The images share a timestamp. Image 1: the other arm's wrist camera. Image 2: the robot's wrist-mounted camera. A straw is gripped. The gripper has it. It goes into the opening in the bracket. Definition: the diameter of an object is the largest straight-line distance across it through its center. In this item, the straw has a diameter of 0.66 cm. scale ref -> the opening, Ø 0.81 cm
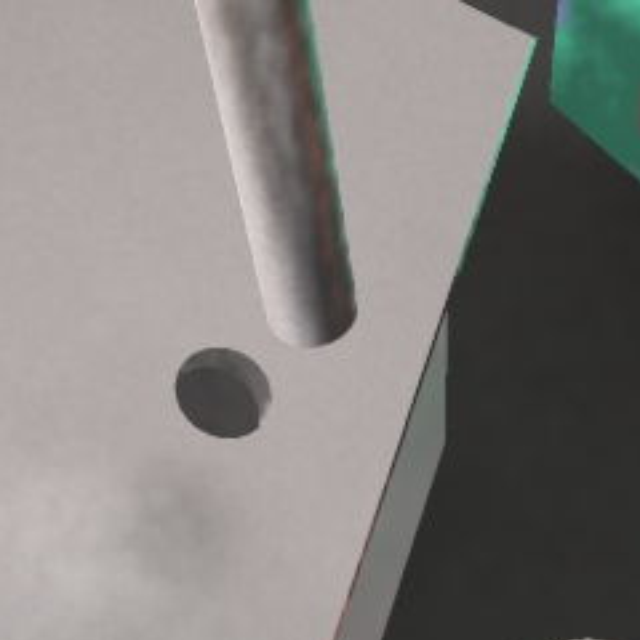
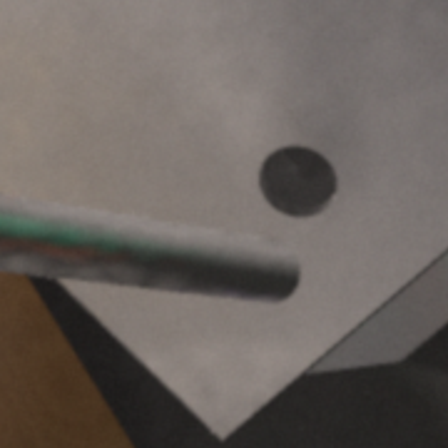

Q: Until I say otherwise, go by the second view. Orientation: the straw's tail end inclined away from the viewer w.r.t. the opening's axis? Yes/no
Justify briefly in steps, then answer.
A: Leading end at (268, 271)
50 mm back along its center line: (42, 238)
If it were straight, that would be at (204, 440)
The difference has a component of 106.5 px toward the viewer
At about 10.94 px/mm, that's 106.5 / 10.94 = 9.7 mm
Its tail end leans asin(9.7 / 50) = 11° that way, so its leading end points away from the viewer
Final answer: no
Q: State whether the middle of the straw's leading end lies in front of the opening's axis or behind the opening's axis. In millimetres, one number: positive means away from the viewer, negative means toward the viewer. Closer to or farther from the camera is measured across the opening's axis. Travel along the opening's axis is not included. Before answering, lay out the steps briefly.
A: The second view: leading end at (268, 271), opening at (297, 181)
The first view: leading end at (312, 309), opening at (223, 392)
Let g be the gap along the axis, d the offset away from the second view's camera, and s the offset to the right in the second view
s ≈ 0.4 mm
In the second view it looks 9.6 mm out along the axis: 0.27 g + 0.96 d = 9.6
In the first view it looks 8.4 mm out along the axis: 0.46 g - 0.74 d + 0.5 s = 8.4
Solving: g = 23.3 mm, d = 3.4 mm
Final answer: 3.4
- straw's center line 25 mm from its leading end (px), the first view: (265, 68)
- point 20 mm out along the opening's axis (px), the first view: (289, 285)
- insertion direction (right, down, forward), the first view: [-0.33, 0.29, 0.90]
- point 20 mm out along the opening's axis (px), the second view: (278, 230)
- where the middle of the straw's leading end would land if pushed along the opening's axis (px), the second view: (290, 211)
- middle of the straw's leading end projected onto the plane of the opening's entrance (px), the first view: (232, 431)
